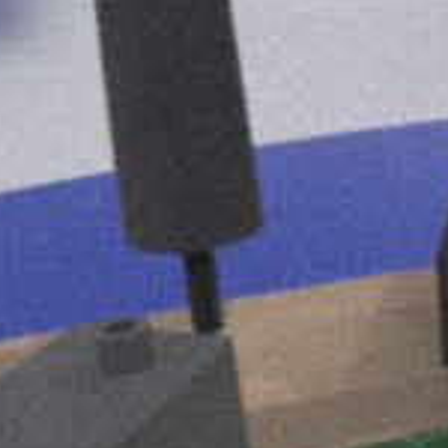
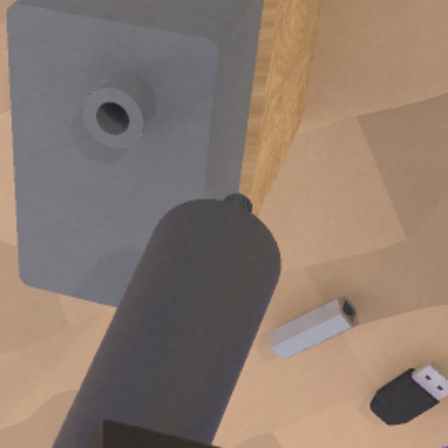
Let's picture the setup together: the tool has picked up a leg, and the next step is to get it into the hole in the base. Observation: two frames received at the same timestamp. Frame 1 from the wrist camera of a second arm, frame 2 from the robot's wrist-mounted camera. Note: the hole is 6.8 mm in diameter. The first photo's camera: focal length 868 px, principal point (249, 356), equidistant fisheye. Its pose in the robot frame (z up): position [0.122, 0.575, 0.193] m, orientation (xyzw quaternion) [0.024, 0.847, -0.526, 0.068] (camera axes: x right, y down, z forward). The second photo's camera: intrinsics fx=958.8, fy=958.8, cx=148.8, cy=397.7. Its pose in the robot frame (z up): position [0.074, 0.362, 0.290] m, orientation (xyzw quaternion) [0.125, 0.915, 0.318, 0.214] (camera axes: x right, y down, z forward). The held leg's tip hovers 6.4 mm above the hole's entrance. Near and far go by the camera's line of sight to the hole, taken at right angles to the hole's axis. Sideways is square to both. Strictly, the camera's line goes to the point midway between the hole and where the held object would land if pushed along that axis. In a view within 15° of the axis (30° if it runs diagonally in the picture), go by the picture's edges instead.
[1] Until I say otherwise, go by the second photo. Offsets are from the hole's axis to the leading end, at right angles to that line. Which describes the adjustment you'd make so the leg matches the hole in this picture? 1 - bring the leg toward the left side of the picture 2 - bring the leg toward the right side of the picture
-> 1
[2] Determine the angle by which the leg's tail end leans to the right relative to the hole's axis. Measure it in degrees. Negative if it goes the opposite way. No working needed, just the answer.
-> 1
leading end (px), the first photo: (208, 328)
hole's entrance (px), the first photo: (119, 327)
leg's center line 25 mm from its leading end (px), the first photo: (188, 192)
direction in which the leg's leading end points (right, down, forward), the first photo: [0.11, 0.89, 0.45]
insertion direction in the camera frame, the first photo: [0.14, 0.89, 0.44]
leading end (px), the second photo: (237, 206)
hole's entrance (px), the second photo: (112, 118)
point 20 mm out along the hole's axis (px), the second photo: (74, 166)
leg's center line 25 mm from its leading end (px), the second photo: (205, 278)
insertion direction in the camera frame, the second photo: [0.31, -0.64, 0.71]
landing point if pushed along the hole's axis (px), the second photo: (245, 190)
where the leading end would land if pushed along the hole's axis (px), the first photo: (214, 361)
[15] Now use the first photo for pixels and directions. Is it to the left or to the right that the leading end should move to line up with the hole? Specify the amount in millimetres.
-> 17 mm left
